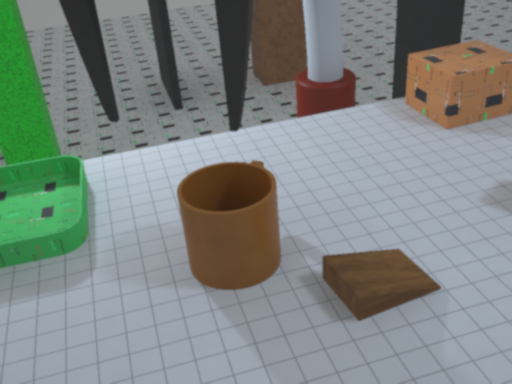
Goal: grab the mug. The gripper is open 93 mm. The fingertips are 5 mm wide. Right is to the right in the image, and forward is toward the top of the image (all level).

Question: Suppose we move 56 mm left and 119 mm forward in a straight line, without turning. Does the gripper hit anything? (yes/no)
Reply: no
